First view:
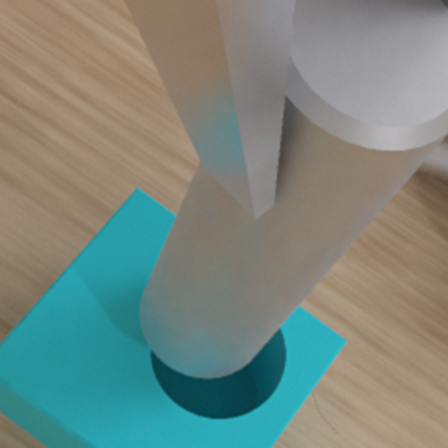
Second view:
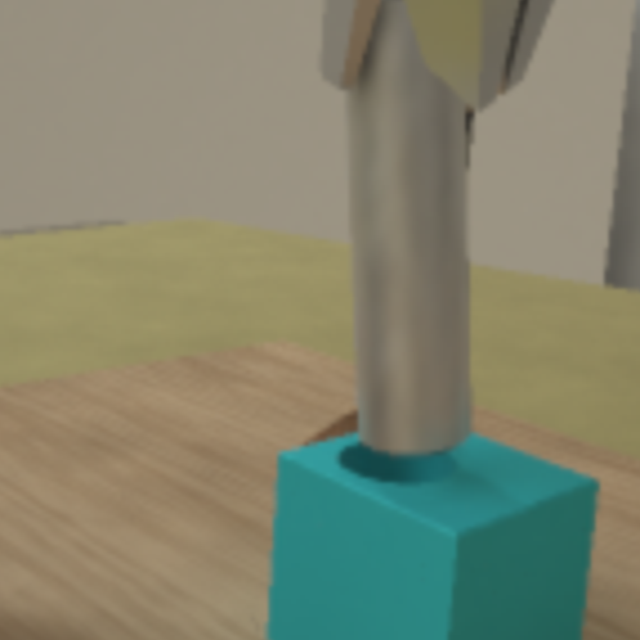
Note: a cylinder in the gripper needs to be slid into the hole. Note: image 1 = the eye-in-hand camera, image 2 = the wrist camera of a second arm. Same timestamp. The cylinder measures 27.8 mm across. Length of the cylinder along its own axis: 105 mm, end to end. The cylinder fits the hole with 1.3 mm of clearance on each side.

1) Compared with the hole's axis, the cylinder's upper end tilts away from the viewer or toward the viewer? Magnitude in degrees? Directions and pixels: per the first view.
Away, 4.4°
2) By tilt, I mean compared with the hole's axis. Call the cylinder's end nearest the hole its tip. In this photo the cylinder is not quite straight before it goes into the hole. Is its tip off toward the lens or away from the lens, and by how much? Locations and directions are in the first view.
Toward the lens, 4.4°
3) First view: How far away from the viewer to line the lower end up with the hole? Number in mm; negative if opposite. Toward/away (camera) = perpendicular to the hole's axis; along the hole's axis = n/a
-3.3
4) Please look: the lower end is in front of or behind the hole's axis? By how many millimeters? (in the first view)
Behind, 3.3 mm
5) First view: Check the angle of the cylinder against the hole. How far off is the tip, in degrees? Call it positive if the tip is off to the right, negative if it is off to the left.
-4.8°
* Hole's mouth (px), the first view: [219, 352]
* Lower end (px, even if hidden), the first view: [202, 318]
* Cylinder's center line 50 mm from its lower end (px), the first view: [261, 224]
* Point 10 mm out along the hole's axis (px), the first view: [224, 340]
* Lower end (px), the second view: [415, 439]
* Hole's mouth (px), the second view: [397, 460]
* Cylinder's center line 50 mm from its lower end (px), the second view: [409, 236]
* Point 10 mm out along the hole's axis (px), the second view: [400, 422]
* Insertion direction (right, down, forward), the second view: [-0.09, 0.98, 0.16]
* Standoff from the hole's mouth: 7.8 mm
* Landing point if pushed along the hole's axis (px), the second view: [412, 470]
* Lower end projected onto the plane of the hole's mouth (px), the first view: [198, 328]
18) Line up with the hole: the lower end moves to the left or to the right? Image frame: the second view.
Left
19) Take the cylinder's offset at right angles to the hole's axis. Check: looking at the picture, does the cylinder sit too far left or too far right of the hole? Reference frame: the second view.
Too far right
